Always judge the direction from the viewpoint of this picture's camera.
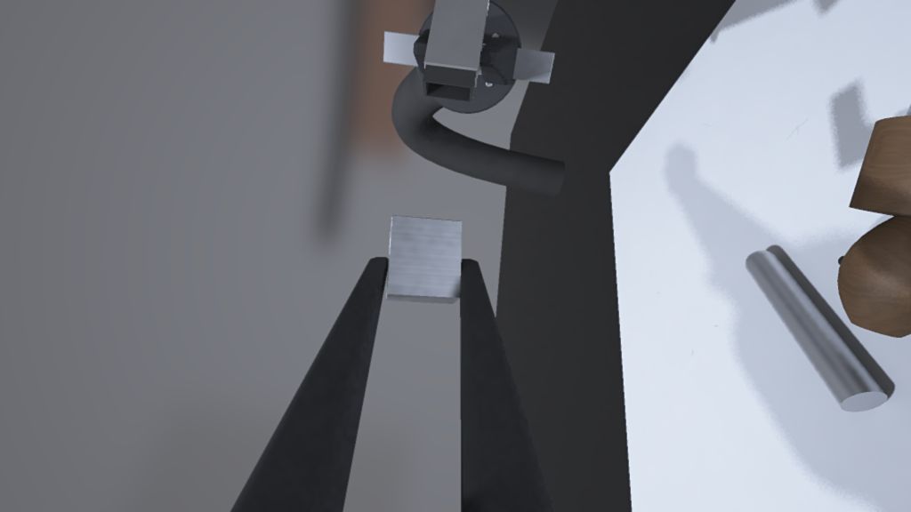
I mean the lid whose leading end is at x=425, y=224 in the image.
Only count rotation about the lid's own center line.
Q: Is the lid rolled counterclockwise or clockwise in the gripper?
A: Clockwise
